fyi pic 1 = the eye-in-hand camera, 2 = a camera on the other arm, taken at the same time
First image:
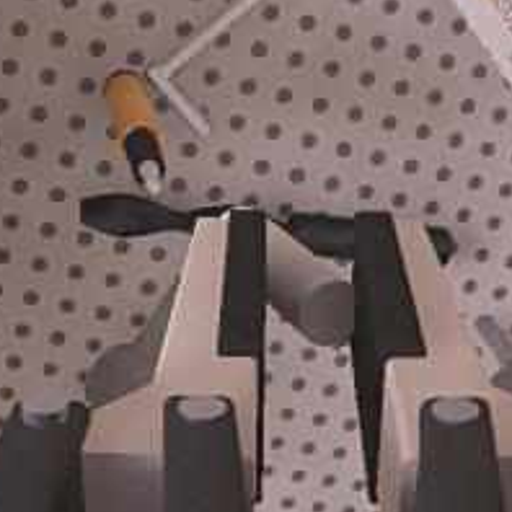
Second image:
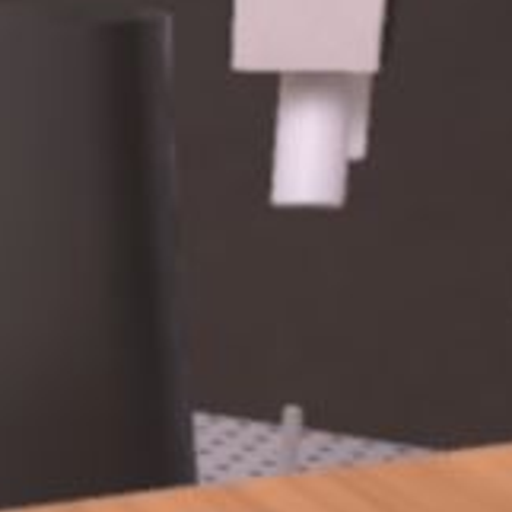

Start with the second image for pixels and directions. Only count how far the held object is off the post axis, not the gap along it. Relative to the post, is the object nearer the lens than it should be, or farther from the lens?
Farther

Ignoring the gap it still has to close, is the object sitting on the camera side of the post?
No

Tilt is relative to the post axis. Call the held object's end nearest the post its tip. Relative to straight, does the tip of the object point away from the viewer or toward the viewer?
toward

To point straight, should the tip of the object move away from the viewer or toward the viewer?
away
